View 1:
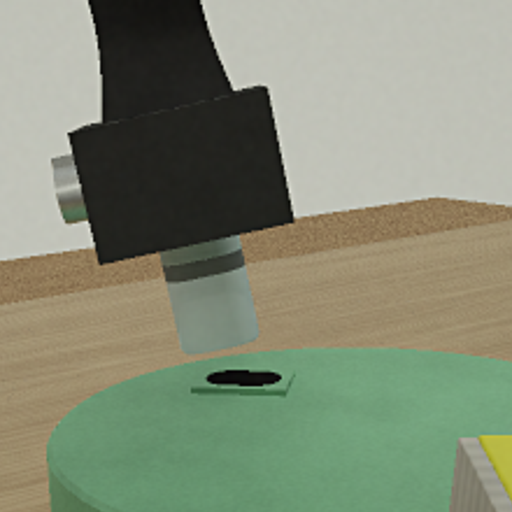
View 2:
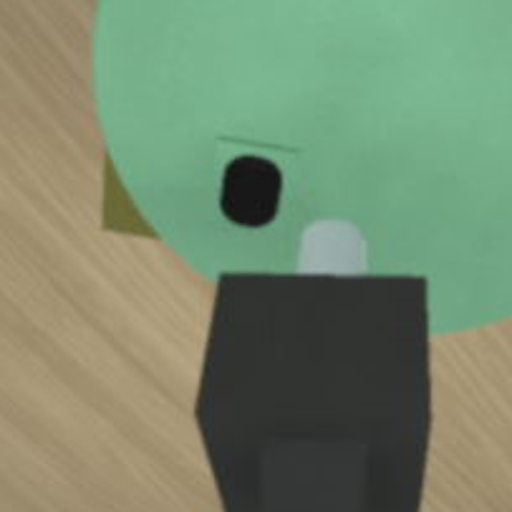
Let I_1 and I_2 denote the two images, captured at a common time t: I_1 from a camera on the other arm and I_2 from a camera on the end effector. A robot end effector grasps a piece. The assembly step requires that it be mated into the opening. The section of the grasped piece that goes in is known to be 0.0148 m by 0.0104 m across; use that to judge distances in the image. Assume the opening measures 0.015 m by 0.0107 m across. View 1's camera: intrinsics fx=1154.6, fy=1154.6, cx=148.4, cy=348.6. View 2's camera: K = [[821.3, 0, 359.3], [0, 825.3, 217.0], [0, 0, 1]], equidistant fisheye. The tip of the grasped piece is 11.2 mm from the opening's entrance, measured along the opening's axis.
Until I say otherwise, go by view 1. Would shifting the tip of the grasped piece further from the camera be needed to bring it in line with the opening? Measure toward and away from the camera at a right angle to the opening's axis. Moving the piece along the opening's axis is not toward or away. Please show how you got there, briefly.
View 1: leading end at [220, 343], opening at [243, 378]
View 2: leading end at [333, 250], opening at [250, 192]
Let g be the gap along the axis, d the offset away from view 1's camera, and s the offset to the right in view 1
s ≈ -4.2 mm
In view 1 it looks 6.5 mm out along the axis: 0.96 g + 0.28 d = 6.5
In view 2 it looks 15.4 mm across the axis (right is positive): -0.97 d - 0.23 s = 15.4
Solving: g = 11.1 mm, d = -14.9 mm
Answer: Yes
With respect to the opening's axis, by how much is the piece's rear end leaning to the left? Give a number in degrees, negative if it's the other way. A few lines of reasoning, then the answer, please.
Leading end at [220, 343]
50 mm back along its center line: [161, 72]
If it were straight, that would be at [212, 65]
The difference has a component of 51.0 px to the left
At about 5.73 px/mm, that's 51.0 / 5.73 = 8.9 mm
Its rear end leans asin(8.9 / 50) = 10° that way, so its leading end points to the right
Answer: +10
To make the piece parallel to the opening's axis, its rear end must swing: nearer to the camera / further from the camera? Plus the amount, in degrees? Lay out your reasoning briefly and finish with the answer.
If it were straight, the piece would be seen about 75° from end-on
It's seen about 77° from end-on
Its rear end leans 77 - 75 = 2° further from the camera, so its leading end points nearer to the camera
Answer: Nearer, 2°
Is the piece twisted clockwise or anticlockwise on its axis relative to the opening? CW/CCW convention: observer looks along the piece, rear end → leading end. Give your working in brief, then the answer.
Across its leading end, its midline runs from [183, 351] to [258, 335]
Matched to the opening, that would run from [184, 349] to [257, 337]
So it's rolled about 12° anticlockwise
Answer: Anticlockwise
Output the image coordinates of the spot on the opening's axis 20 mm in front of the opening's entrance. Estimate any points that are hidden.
[240, 279]
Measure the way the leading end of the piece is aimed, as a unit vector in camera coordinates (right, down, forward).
[0.22, 0.95, 0.22]
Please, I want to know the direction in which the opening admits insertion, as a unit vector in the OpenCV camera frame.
[0.05, 0.97, 0.26]
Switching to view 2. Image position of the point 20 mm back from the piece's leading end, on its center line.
[326, 345]
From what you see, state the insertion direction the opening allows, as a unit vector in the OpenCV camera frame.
[0.00, -0.55, 0.84]
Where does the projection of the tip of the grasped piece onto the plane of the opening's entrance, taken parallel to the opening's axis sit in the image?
[334, 213]
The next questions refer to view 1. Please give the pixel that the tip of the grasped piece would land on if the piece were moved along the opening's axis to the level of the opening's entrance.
[222, 401]
